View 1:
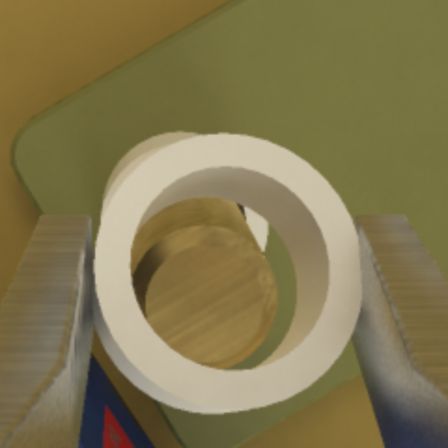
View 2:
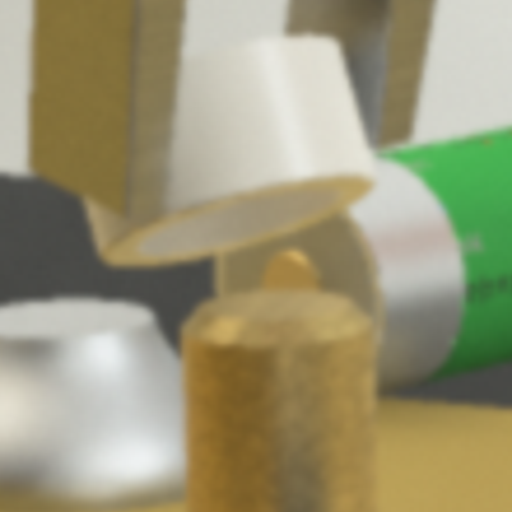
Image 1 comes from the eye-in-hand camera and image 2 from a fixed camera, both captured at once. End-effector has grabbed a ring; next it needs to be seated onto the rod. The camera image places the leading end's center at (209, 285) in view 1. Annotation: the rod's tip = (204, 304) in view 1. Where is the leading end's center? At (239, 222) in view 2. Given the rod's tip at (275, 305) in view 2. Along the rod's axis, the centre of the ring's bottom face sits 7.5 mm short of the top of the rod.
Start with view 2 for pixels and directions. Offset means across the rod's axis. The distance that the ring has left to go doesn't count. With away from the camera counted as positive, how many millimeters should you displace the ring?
-3.2 mm

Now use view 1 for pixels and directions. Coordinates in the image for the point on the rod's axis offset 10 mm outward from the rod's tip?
(211, 332)

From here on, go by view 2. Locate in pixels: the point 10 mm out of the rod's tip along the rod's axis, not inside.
(272, 201)

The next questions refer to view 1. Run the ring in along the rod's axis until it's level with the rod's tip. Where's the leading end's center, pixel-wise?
(204, 267)

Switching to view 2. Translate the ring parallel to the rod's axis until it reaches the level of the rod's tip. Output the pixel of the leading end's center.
(242, 299)

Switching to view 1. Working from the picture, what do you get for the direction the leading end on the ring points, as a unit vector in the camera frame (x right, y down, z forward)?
[-0.12, 0.37, 0.92]

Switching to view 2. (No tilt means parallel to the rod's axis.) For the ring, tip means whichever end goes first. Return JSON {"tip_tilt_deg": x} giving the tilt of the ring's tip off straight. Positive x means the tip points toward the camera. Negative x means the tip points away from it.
{"tip_tilt_deg": 21}

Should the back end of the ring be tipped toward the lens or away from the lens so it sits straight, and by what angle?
Toward the lens, 21°

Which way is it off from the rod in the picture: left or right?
Left

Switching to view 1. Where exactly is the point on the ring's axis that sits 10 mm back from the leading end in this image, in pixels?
(224, 270)

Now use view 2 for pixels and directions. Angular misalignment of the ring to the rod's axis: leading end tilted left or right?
right
